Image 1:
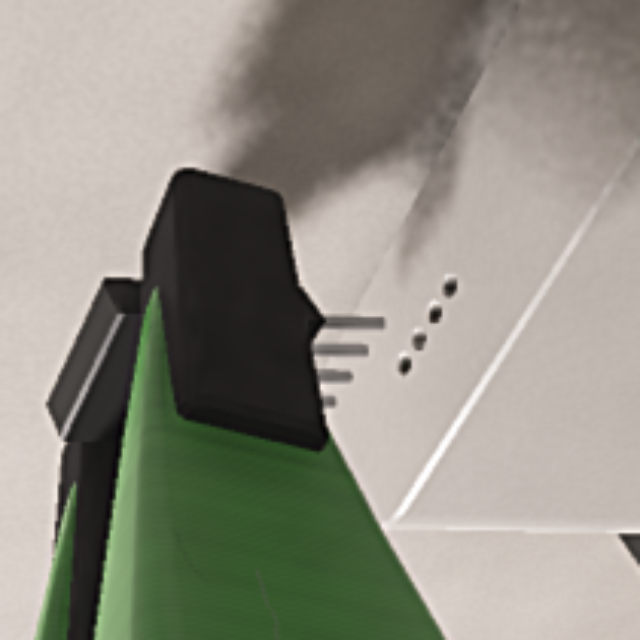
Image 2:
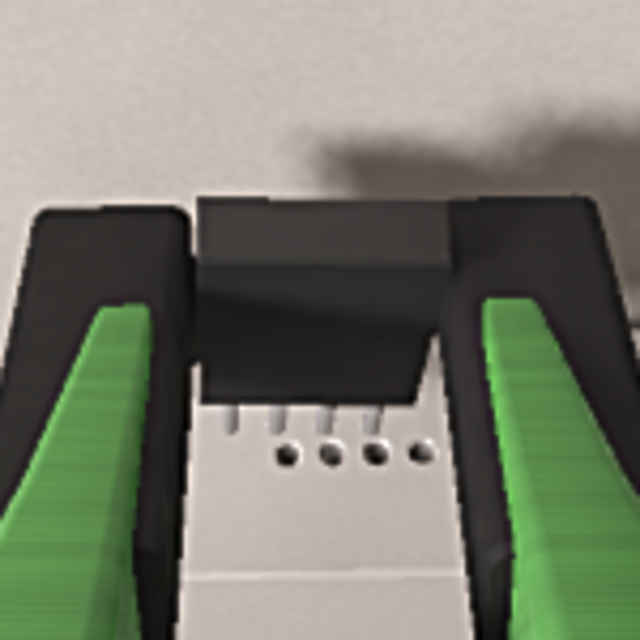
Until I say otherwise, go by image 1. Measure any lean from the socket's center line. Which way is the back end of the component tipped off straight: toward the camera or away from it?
The back end is tipped toward the camera.
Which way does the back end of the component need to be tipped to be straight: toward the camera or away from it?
The back end needs to be tipped away from the camera.
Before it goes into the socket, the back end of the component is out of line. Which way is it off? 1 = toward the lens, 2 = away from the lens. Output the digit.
1
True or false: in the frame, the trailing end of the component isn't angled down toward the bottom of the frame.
False
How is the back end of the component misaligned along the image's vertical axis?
Tilted down
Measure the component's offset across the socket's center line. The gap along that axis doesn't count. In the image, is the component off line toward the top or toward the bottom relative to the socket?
Toward the bottom
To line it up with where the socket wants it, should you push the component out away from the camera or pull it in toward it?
Pull in
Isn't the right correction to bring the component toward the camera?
Yes
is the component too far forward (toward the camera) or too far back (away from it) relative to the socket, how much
too far back, 1.4 mm
